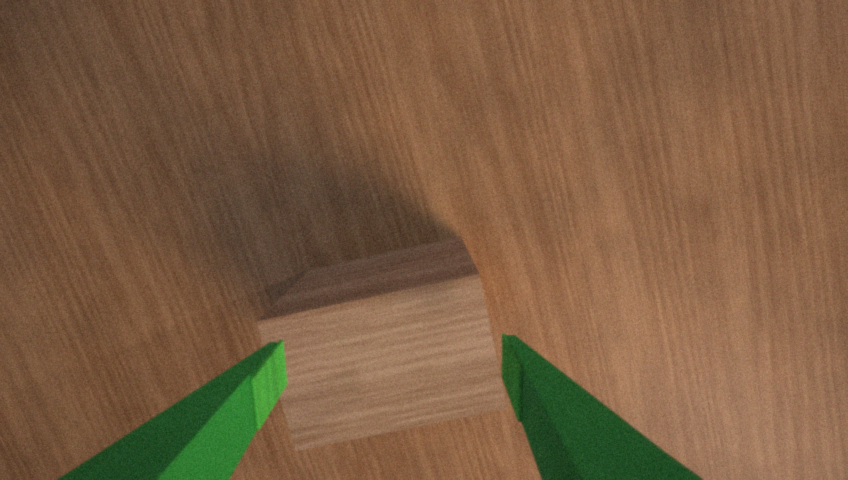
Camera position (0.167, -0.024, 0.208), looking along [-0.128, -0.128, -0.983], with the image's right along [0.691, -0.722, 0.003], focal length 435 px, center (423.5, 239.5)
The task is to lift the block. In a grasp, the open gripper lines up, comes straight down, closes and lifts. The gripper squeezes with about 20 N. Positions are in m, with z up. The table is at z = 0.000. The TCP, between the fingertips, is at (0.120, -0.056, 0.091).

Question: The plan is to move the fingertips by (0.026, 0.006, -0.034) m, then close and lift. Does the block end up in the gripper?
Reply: No
